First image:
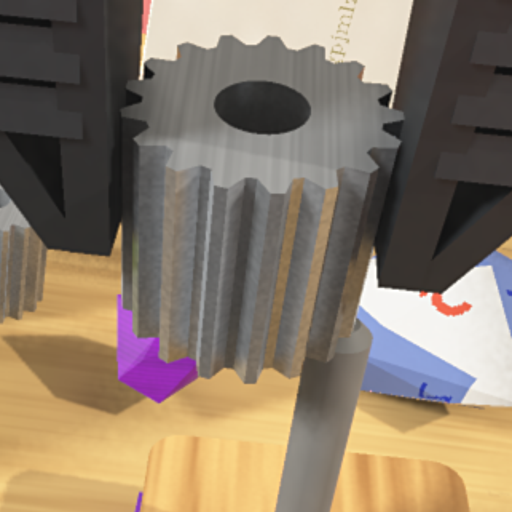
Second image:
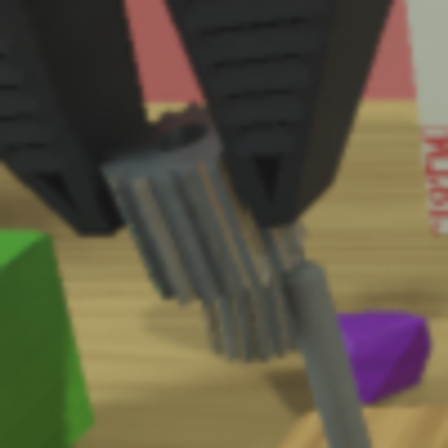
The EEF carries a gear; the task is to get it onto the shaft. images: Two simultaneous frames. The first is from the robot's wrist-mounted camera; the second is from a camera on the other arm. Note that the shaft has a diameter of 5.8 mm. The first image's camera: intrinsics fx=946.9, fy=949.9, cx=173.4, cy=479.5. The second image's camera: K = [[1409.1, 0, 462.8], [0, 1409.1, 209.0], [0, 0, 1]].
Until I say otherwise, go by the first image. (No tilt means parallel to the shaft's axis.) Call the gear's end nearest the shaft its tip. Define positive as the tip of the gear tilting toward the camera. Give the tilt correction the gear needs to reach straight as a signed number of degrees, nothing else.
8

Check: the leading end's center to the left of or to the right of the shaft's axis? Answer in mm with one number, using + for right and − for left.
-9.5

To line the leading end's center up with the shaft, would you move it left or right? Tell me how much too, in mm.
right, 9.5 mm
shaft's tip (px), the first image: (343, 322)
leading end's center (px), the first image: (239, 297)
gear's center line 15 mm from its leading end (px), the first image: (257, 148)
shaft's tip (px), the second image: (299, 265)
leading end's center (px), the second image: (230, 259)
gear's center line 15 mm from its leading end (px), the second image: (191, 160)
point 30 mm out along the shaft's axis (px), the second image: (238, 44)
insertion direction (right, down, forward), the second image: [0.21, 0.91, 0.37]
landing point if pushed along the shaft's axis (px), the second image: (234, 269)
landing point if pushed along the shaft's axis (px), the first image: (237, 312)

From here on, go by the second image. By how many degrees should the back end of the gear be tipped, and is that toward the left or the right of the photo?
4°, toward the right.

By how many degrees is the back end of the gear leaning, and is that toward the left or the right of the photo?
4°, toward the left.
